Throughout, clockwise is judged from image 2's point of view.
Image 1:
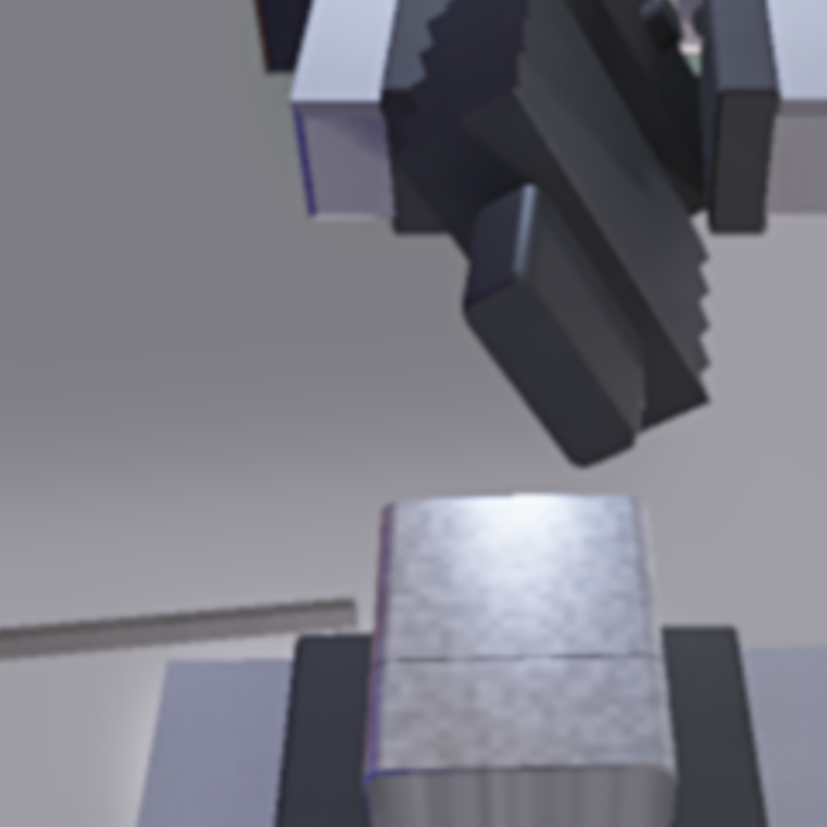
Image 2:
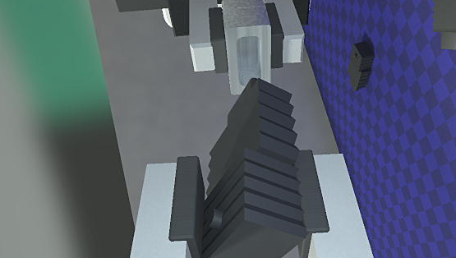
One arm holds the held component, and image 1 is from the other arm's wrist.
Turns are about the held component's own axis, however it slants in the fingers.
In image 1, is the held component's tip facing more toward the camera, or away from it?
toward
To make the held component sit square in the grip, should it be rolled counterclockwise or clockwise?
counterclockwise
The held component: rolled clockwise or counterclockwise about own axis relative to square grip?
clockwise
